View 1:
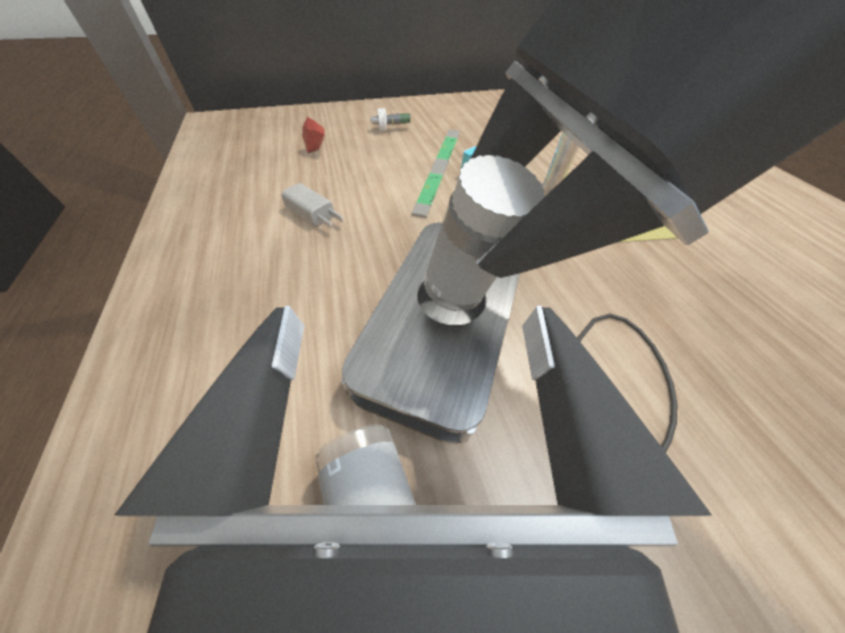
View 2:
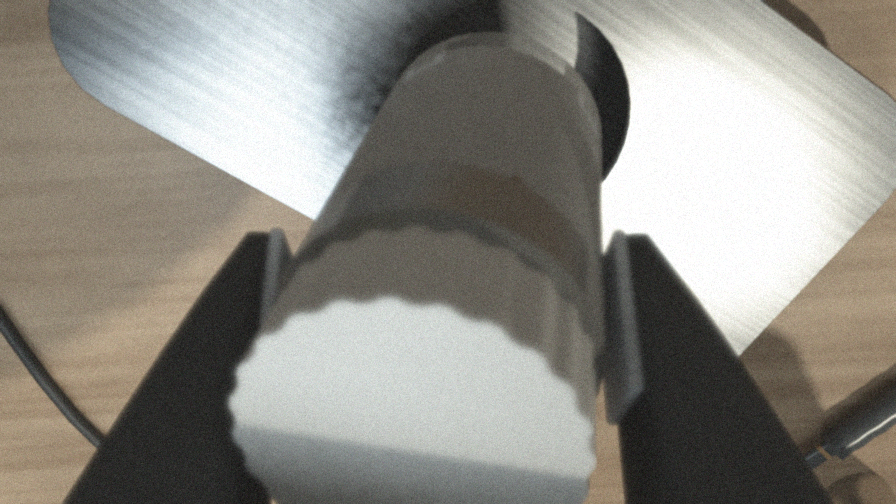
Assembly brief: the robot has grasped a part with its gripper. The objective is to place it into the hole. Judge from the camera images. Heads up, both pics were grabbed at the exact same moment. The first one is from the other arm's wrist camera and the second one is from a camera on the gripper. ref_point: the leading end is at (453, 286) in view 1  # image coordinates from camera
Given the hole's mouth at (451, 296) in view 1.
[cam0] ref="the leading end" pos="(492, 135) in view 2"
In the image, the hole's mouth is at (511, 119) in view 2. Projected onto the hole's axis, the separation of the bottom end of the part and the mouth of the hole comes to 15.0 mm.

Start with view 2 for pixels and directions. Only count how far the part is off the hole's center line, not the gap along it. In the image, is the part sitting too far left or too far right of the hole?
Left

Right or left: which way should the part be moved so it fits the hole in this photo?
right

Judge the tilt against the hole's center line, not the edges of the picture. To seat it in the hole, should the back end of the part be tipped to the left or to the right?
right

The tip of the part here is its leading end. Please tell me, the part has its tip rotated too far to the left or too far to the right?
Too far to the right.

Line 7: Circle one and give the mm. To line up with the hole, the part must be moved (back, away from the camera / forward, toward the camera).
Back, away from the camera, 2.9 mm

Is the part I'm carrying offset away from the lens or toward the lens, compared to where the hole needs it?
It's offset toward the lens.

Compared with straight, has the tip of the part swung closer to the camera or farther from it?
closer

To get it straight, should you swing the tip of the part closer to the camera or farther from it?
farther
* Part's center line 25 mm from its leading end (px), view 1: (466, 260)
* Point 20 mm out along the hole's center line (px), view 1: (455, 274)
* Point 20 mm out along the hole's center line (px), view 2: (520, 155)
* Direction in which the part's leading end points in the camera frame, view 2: [0.16, -0.53, 0.83]
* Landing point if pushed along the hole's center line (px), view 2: (487, 110)
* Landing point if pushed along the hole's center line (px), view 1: (450, 301)

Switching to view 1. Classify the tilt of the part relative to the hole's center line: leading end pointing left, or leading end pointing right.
Left

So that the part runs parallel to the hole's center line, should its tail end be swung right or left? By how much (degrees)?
9° left
